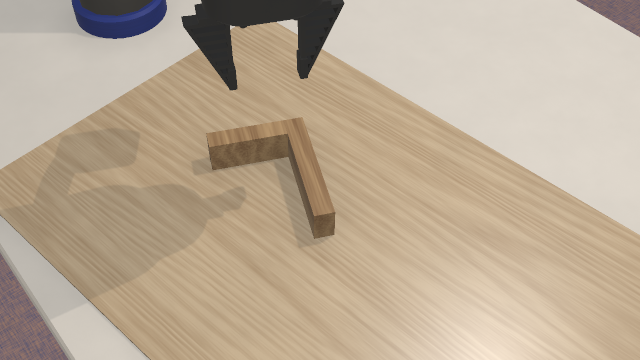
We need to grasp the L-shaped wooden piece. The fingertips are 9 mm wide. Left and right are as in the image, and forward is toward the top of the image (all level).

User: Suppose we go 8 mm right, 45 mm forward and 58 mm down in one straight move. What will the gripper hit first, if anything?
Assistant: Nothing
